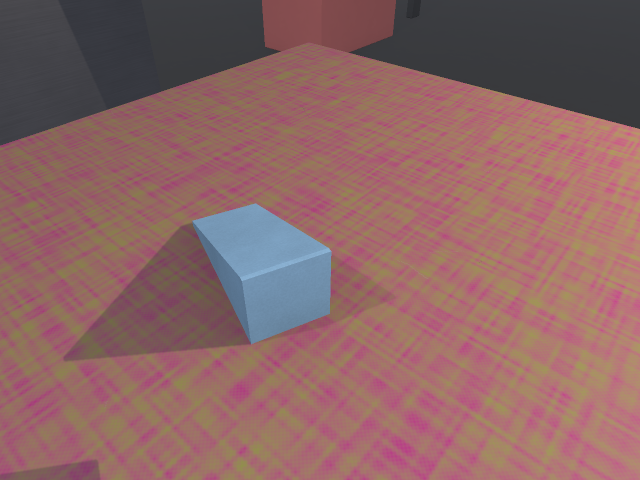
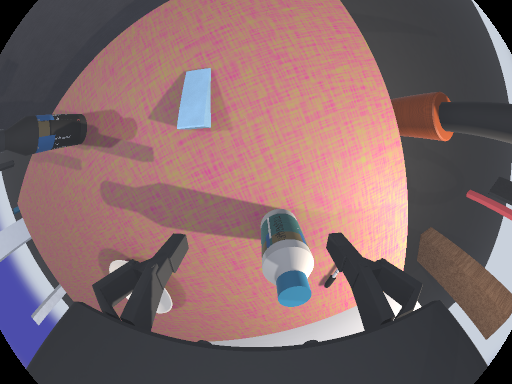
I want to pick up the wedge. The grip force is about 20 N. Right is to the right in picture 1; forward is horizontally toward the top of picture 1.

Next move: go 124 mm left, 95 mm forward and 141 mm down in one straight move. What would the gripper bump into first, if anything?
The table
